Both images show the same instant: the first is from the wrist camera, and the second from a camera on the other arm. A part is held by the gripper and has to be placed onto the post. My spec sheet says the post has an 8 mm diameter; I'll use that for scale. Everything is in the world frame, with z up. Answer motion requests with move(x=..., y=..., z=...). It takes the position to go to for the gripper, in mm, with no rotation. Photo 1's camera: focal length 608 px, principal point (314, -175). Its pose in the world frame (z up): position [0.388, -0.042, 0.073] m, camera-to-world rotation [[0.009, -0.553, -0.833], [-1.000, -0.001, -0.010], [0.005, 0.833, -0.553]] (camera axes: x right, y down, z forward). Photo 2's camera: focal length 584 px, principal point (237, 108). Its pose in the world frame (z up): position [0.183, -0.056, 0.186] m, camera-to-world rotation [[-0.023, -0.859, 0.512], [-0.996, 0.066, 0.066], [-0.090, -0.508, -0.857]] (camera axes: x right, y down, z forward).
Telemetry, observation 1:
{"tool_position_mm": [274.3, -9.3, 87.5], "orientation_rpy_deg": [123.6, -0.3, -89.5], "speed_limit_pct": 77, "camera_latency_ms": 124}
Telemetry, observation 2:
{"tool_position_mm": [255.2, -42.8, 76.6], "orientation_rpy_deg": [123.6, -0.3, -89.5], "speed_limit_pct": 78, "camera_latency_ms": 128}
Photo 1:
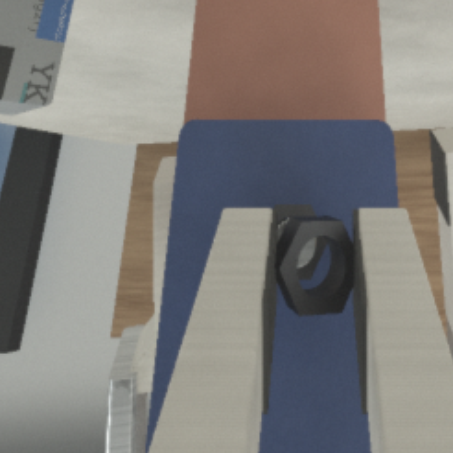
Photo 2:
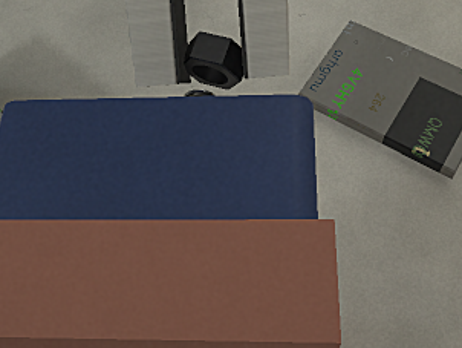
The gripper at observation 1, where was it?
[274.3, -9.3, 87.5]
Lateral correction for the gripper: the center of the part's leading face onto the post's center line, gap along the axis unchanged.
move(x=255.3, y=-40.6, z=74.3)
